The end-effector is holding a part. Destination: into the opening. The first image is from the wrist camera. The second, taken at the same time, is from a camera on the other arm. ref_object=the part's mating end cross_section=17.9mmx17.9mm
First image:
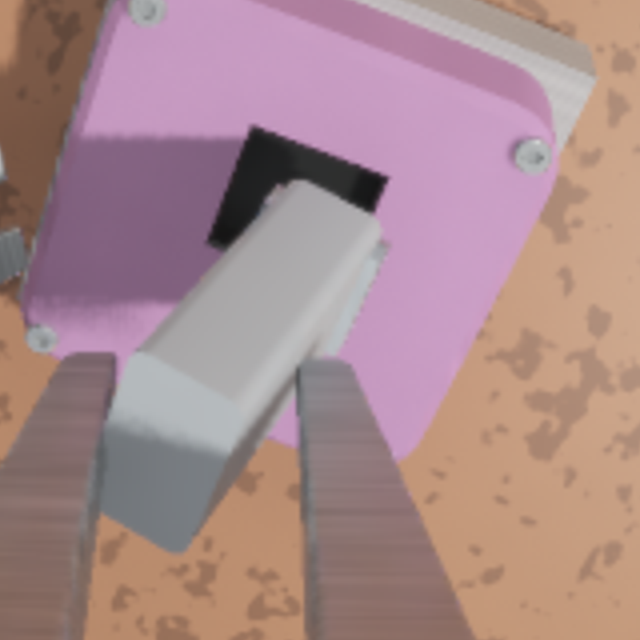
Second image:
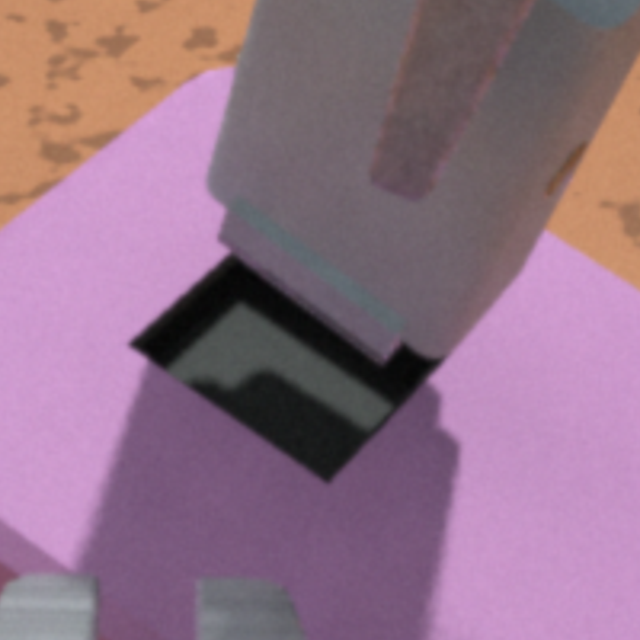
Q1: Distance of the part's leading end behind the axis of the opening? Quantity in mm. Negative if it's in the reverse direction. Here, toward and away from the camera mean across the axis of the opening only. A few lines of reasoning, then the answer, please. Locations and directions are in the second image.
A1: The second image: tip at (350, 257), opening at (293, 348)
The first image: tip at (323, 251), opening at (295, 211)
Let g be the gap along the axis, d the offset away from the second image's camera, and s the offset to the right in the second image
s ≈ 1.8 mm
In the second image it looks 9.3 mm out along the axis: 0.71 g + 0.71 d = 9.3
In the first image it looks 5.2 mm across the axis (right is positive): 0.99 d + 0.17 s = 5.2
Solving: g = 8.2 mm, d = 4.9 mm
Answer: 4.9
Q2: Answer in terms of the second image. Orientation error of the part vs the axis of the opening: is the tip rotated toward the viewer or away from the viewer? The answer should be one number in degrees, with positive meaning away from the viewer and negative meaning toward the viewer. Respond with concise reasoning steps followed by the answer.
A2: If it were straight, the part would be seen about 47° from end-on
It's seen about 32° from end-on
Its tail end leans 47 - 32 = 15° toward the viewer, so its tip points away from the viewer
Answer: 15
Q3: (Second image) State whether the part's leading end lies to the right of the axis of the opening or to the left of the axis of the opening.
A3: Right
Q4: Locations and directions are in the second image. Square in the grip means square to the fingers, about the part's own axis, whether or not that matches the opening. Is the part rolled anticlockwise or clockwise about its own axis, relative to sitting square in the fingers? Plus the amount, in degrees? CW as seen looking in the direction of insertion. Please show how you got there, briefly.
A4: Across its tip, its midline runs from (290, 212) to (411, 302)
Square in the fingers, that would run from (279, 229) to (421, 285)
So it's rolled about 18° clockwise
Answer: Clockwise, 18°
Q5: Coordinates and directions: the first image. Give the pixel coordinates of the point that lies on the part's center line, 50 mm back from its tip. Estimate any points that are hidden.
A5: (171, 442)
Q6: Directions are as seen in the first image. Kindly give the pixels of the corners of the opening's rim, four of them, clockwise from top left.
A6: (254, 130), (383, 179), (335, 288), (211, 242)
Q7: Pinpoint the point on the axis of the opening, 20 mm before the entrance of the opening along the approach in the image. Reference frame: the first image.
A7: (279, 278)
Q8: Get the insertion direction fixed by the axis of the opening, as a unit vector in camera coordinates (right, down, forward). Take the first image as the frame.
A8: [0.15, -0.50, 0.85]
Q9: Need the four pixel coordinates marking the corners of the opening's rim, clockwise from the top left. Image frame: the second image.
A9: (137, 344), (263, 232), (442, 352), (325, 474)
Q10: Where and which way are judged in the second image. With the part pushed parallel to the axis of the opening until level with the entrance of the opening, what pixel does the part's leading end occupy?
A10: (325, 319)
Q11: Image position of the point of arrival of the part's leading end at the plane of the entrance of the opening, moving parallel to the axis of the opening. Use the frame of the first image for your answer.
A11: (328, 224)
